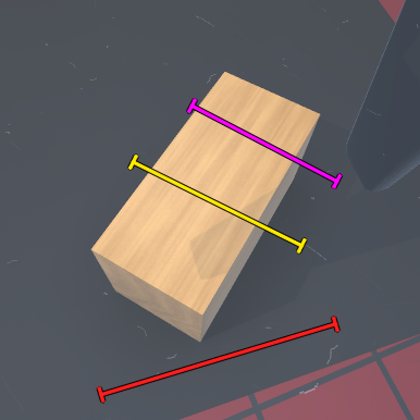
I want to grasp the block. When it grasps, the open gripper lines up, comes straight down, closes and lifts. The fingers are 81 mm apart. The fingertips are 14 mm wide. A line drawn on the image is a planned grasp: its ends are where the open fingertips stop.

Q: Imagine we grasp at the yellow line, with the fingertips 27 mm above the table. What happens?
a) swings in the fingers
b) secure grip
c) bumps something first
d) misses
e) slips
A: b
